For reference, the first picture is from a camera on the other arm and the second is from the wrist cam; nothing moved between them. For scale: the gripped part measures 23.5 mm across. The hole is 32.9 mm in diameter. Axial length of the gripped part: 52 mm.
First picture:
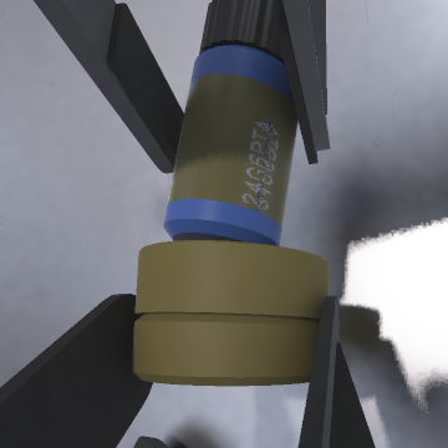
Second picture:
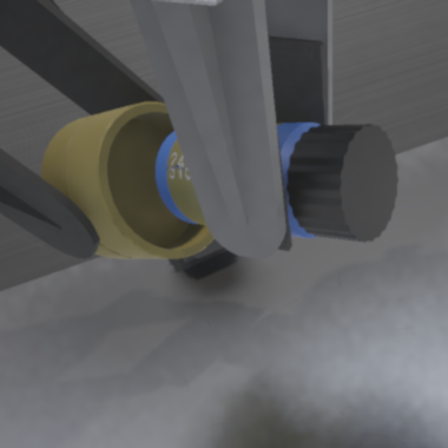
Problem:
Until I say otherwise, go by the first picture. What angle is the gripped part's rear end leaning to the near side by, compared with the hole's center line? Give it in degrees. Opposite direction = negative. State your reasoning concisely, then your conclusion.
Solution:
Leading end at (221, 248)
50 mm back along its center line: (257, 35)
If it were straight, that would be at (232, 21)
The difference has a component of 7.5 px to the far side
At about 2.97 px/mm, that's 7.5 / 2.97 = 2.5 mm
Its rear end leans asin(2.5 / 50) = 3° that way, so its leading end points to the near side
So: -3

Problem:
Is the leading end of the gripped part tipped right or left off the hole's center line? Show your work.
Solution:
Leading end at (221, 248)
50 mm back along its center line: (257, 35)
If it were straight, that would be at (232, 21)
The difference has a component of 25.9 px right
At about 4.74 px/mm, that's 25.9 / 4.74 = 5.5 mm
Its rear end leans asin(5.5 / 50) = 6° that way, so its leading end points left
So: left

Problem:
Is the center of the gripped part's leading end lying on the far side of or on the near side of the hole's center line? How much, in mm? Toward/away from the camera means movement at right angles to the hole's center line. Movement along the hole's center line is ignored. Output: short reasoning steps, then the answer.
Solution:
The first picture: leading end at (221, 248), hole at (239, 260)
The second picture: leading end at (192, 175), hole at (172, 182)
Let g be the gap along the axis, d the offset away from the first picture's camera, and s the offset to the right in the first picture
s ≈ -3.7 mm
In the first picture it looks 2.2 mm out along the axis: 0.99 g - 0.17 d = 2.2
In the second picture it looks -1.1 mm across the axis (down is positive): 0.7 d + 0.71 s = -1.1
Solving: g = 2.6 mm, d = 2.2 mm
So: 2.2 mm to the far side
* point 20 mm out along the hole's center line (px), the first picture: (243, 165)
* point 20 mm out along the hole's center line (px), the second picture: (232, 175)
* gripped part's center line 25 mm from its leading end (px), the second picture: (268, 179)
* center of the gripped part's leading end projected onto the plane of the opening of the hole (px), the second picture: (185, 176)
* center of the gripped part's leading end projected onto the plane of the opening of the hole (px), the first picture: (221, 260)
